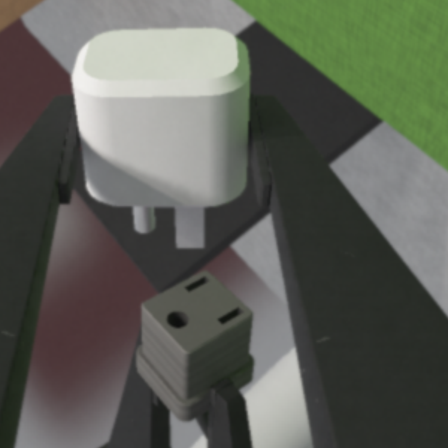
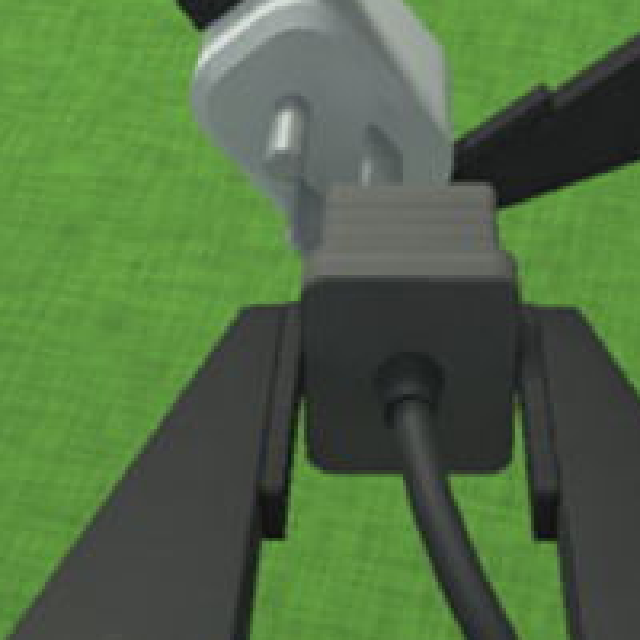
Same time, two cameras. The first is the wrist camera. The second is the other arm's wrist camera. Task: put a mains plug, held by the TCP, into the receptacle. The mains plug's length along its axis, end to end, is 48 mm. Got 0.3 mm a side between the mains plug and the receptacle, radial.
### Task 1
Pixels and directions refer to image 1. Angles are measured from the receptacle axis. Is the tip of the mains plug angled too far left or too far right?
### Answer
Too far right
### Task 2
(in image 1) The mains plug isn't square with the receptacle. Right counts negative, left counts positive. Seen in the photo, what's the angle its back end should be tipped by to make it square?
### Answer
-2.5°
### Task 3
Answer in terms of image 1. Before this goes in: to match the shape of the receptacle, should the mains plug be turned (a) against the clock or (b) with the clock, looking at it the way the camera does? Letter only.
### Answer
a
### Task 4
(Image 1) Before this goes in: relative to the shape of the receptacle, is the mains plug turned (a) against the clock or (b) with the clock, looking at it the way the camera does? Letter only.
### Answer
b
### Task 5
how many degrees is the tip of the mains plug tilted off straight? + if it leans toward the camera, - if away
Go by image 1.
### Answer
-2.1°
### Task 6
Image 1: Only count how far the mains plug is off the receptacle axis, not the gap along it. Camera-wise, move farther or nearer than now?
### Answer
Nearer
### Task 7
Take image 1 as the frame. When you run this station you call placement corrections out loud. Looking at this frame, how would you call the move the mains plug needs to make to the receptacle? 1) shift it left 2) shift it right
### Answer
2
